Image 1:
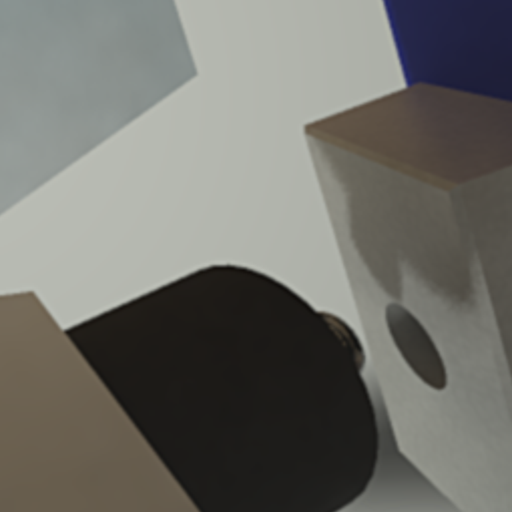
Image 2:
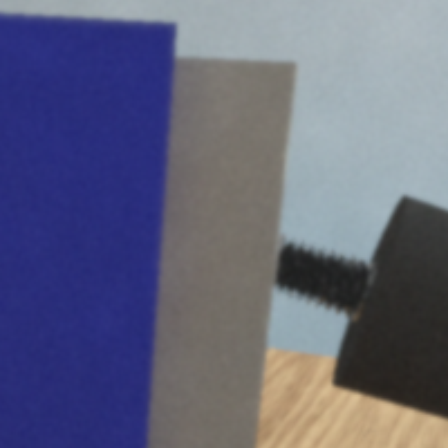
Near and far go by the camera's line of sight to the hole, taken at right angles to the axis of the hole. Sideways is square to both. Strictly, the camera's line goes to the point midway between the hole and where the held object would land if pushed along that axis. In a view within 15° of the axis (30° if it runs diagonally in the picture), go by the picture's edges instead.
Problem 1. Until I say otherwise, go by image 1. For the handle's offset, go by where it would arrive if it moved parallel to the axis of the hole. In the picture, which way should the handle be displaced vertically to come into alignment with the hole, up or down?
Down
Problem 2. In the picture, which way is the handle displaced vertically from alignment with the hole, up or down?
Up
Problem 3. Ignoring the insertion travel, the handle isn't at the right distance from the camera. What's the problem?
It's too far from the camera.
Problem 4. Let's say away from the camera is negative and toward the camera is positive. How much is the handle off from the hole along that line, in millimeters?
-1.3 mm
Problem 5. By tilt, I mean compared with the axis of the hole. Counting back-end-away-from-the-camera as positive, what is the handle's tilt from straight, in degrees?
-31 degrees
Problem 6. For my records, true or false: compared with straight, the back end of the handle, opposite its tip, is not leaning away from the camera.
True
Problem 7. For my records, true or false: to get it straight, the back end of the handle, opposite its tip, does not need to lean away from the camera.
False
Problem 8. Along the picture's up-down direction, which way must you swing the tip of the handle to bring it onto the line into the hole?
Downward
